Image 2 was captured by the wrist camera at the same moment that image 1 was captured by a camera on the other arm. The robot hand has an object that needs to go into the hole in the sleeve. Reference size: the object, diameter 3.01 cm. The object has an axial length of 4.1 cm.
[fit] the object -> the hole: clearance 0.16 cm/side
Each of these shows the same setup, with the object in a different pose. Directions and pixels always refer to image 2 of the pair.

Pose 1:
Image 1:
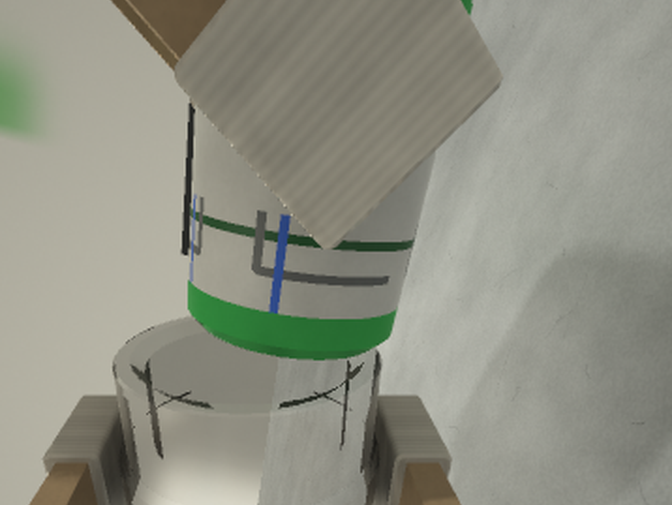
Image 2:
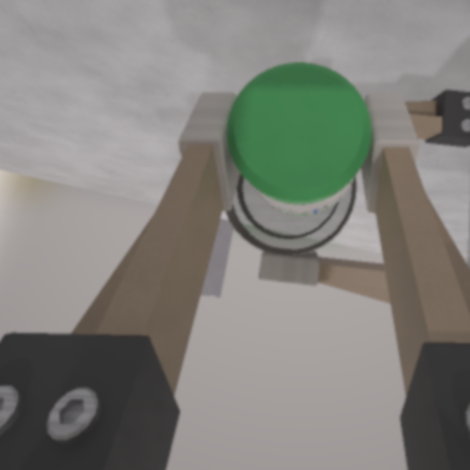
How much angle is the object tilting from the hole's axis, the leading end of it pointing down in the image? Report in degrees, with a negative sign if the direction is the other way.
7.0
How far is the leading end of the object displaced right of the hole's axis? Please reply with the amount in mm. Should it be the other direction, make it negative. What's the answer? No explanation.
4.6
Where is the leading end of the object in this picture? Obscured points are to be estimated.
(302, 165)

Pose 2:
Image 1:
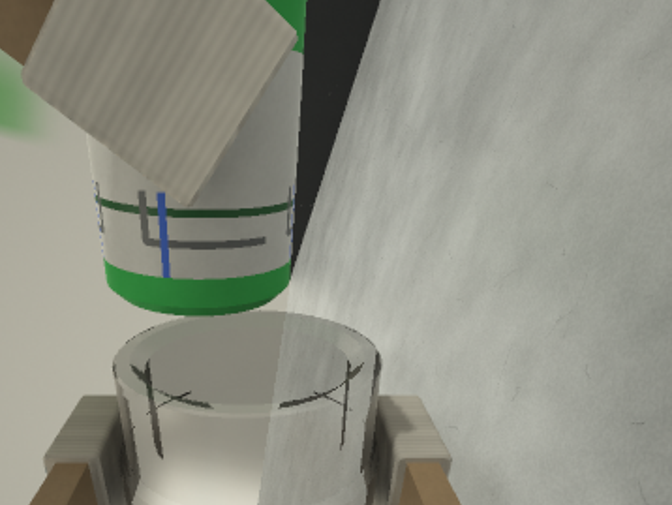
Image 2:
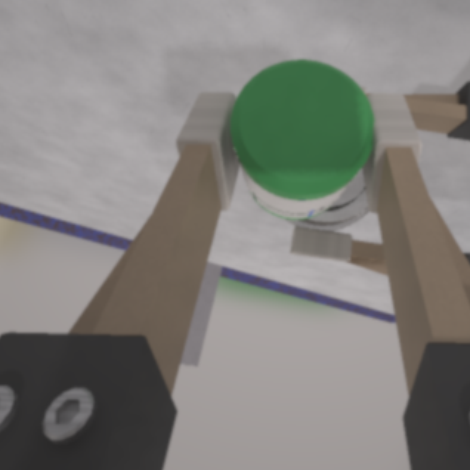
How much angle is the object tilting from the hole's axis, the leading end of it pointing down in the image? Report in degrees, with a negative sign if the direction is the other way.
1.9
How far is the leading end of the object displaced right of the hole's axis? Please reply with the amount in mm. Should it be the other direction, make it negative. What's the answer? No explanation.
-9.9
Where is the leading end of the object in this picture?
(295, 169)

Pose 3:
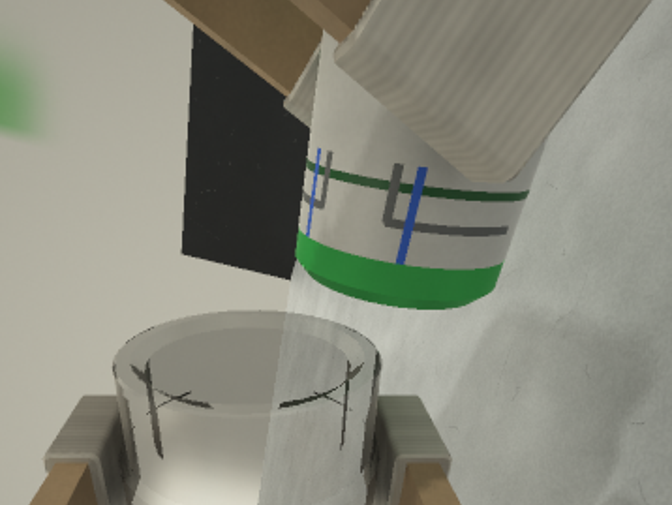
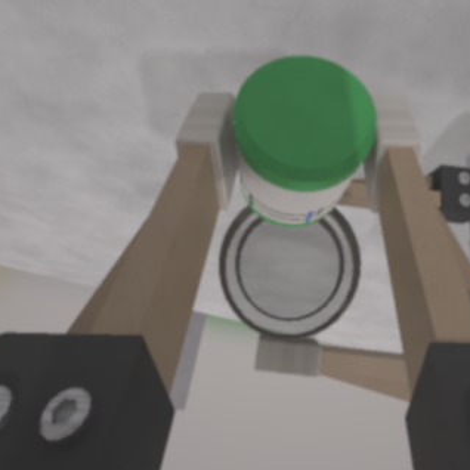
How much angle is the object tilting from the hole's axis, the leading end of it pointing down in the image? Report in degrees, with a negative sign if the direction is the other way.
5.3
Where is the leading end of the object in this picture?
(291, 177)

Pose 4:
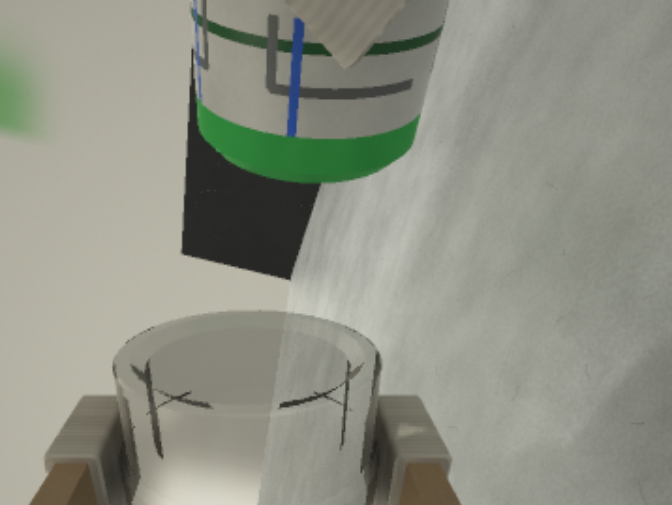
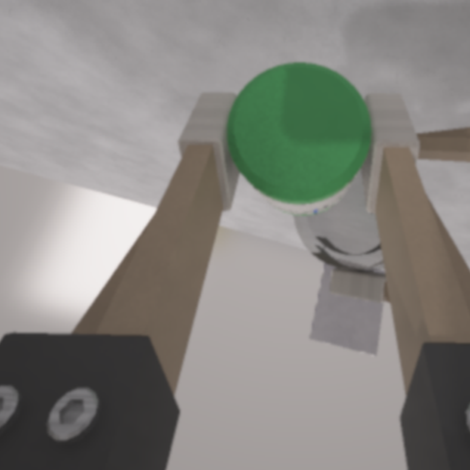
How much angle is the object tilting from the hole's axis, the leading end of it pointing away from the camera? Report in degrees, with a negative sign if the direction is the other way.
19.5
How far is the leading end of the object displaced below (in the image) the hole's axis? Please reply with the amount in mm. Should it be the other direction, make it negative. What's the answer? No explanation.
-6.3
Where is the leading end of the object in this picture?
(302, 165)
